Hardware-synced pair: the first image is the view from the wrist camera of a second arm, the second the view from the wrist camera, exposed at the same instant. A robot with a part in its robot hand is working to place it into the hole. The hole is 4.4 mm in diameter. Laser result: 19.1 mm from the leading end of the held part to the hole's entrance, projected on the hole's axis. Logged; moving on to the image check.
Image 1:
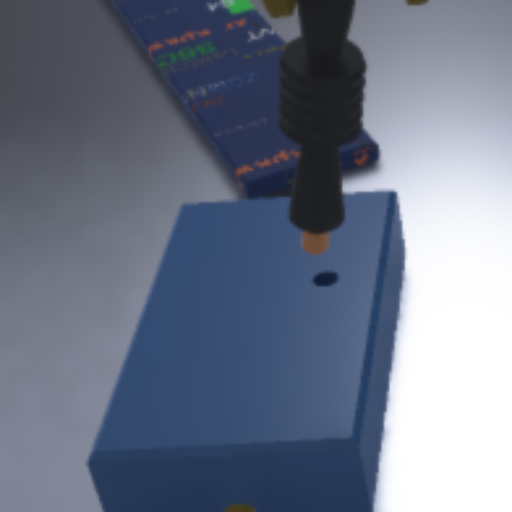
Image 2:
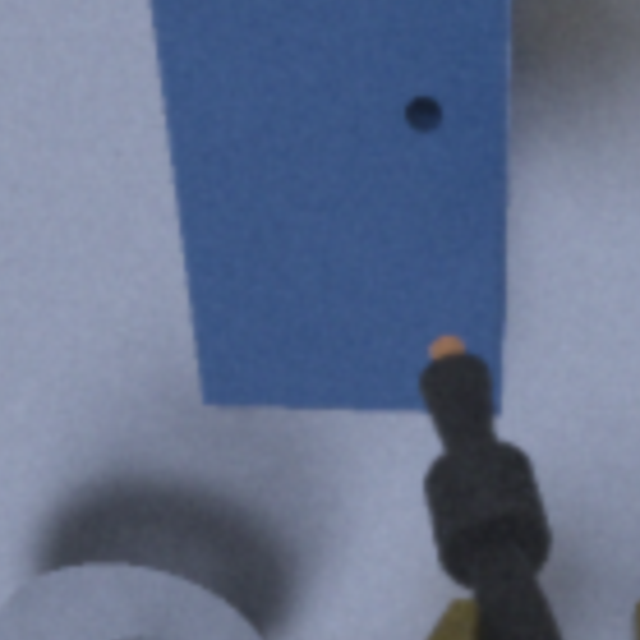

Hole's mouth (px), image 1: (325, 279)
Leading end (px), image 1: (315, 246)
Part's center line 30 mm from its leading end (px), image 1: (322, 72)
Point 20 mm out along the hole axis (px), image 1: (305, 172)
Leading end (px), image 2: (447, 348)
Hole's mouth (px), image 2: (423, 114)
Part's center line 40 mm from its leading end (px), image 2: (510, 612)
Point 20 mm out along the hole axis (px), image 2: (407, 185)
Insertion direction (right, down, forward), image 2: [0.00, -0.58, 0.82]
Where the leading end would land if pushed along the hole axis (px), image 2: (457, 271)
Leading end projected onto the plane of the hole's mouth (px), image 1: (335, 351)
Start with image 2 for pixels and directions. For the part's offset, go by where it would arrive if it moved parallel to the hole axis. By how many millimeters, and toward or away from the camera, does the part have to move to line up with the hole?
19.0 mm toward the camera.
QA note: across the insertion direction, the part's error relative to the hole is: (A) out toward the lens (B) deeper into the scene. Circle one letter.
B
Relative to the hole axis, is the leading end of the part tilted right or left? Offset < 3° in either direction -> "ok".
Left
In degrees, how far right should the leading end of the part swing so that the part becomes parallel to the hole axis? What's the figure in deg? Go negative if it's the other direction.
13.3
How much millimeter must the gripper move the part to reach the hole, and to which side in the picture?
7.2 mm to the left
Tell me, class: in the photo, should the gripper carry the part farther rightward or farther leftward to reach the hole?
It should carry it farther leftward.
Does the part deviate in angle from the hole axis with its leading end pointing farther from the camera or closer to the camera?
Closer
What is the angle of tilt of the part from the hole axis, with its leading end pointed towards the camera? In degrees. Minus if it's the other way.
5.5
